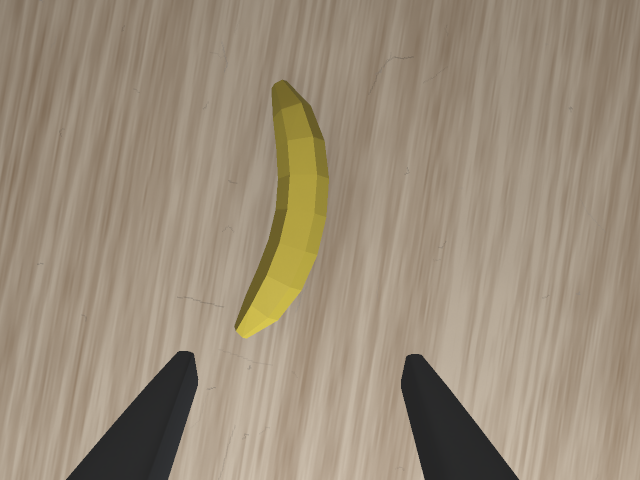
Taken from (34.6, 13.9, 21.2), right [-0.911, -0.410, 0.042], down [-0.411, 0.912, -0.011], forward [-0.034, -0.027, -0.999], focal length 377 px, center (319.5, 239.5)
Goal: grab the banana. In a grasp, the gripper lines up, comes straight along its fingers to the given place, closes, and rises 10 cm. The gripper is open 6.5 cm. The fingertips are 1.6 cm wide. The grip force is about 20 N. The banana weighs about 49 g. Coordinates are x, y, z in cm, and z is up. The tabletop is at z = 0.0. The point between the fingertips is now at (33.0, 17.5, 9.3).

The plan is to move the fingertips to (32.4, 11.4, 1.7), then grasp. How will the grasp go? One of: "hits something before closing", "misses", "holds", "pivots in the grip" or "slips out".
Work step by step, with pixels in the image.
Open fingertips: (299, 214) and (424, 218)
Their height above the table: 1.7 cm
Way in: a finger hits the banana at (294, 235).
Answer: hits something before closing
